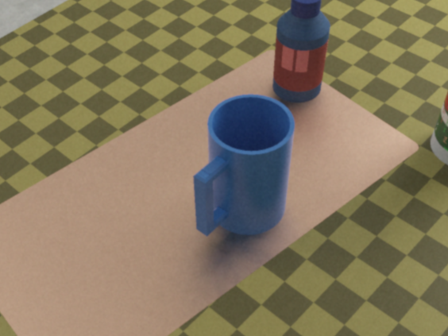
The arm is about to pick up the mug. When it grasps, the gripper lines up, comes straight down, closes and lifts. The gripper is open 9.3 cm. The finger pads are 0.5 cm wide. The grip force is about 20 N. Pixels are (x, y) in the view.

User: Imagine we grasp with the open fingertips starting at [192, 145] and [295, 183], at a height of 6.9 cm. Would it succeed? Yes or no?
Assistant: Yes
